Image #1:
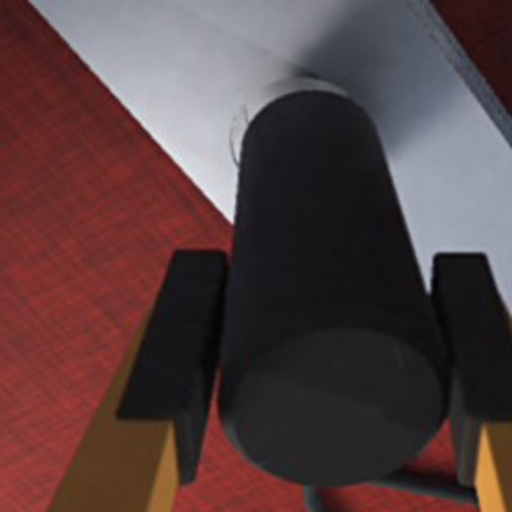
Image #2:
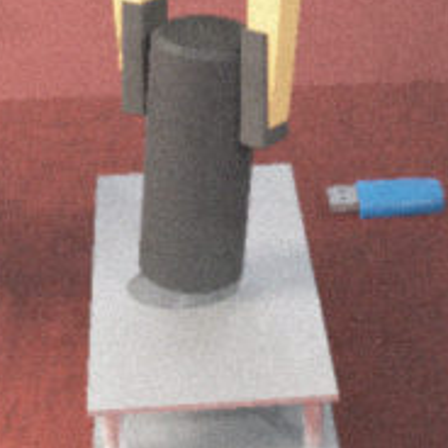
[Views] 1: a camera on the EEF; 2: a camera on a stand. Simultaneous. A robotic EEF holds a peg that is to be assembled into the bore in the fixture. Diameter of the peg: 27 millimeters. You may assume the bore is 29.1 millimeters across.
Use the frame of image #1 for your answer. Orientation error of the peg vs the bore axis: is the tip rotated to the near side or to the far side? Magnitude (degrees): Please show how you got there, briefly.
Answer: Tip at (310, 151)
50 mm back along its center line: (328, 319)
If it were straight, that would be at (272, 323)
The difference has a component of 12.4 px to the near side
At about 6.08 px/mm, that's 12.4 / 6.08 = 2.0 mm
Its tail end leans asin(2.0 / 50) = 2° that way, so its tip points to the far side
Answer: Far side, 2 degrees
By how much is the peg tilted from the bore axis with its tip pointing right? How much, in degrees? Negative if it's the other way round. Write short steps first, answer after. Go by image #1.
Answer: Tip at (310, 151)
50 mm back along its center line: (328, 319)
If it were straight, that would be at (272, 323)
The difference has a component of 53.3 px right
At about 7.65 px/mm, that's 53.3 / 7.65 = 7.0 mm
Its tail end leans asin(7.0 / 50) = 8° that way, so its tip points left
Answer: -8
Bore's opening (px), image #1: (303, 146)
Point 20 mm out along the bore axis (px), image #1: (290, 197)
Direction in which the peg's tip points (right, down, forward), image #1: [-0.09, -0.41, 0.91]
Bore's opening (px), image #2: (183, 284)
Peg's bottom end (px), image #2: (190, 272)
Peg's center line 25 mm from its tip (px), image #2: (196, 184)
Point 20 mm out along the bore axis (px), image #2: (178, 212)
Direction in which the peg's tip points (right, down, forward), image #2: [-0.06, 0.91, 0.40]
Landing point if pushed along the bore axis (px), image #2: (191, 285)
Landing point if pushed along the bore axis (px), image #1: (312, 143)
